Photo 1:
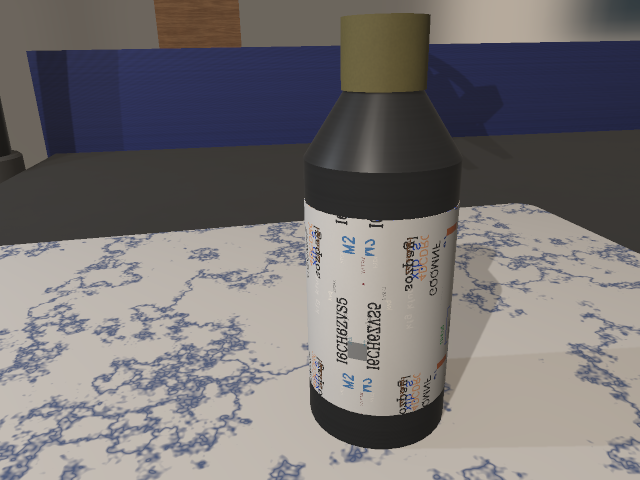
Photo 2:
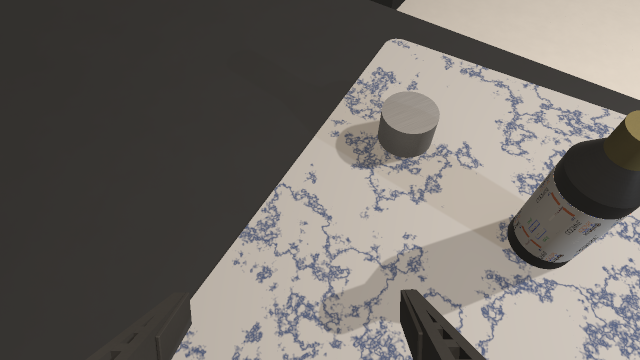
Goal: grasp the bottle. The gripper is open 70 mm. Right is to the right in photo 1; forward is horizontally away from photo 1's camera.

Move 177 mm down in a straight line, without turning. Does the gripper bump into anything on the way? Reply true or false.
false
